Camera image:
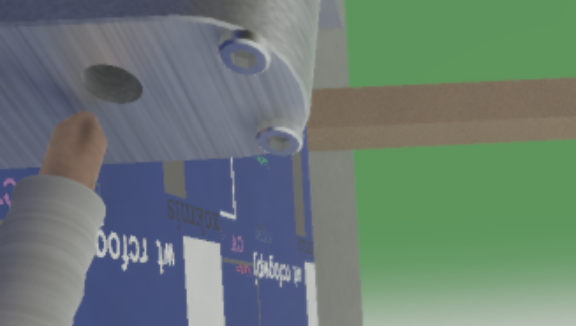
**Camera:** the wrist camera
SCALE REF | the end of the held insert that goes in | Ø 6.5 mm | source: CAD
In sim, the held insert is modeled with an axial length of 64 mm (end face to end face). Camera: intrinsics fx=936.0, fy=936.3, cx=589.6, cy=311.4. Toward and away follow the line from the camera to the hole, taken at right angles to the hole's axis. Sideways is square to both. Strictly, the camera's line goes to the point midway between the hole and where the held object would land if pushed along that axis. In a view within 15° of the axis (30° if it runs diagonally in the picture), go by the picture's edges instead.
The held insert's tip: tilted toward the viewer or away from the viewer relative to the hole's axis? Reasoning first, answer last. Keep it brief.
If it were straight, the held insert would be seen about 52° from end-on
It's seen about 49° from end-on
Its rear end leans 52 - 49 = 3° toward the viewer, so its tip points away from the viewer
Answer: Away
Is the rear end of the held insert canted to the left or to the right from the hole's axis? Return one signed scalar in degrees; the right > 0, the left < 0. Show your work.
Tip at [86, 118]
30 mm back along its center line: [29, 299]
If it were straight, that would be at [39, 309]
The difference has a component of 12.0 px to the left
At about 9.68 px/mm, that's 12.0 / 9.68 = 1.2 mm
Its rear end leans asin(1.2 / 30) = 2° that way, so its tip points to the right
Answer: -2
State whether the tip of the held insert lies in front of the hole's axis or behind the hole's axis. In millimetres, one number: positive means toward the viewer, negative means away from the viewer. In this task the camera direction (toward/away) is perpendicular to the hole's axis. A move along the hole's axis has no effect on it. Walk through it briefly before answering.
Tip at [86, 118], hole at [112, 84]
Gap along the axis ≈ 1.4 mm
Pushed straight in, it lands at [88, 110]
Its miss has a component of 31.4 px away from the viewer
Scale that way ≈ 4.7 px/mm
Offset = 31.4 / 4.7 = 6.7 mm
Answer: -6.7
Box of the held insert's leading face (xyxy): [75, 110, 97, 125]
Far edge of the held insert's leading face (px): [85, 124]
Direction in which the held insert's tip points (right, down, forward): [-0.07, -0.83, 0.55]
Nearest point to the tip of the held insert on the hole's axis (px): [110, 92]
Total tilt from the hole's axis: 4°
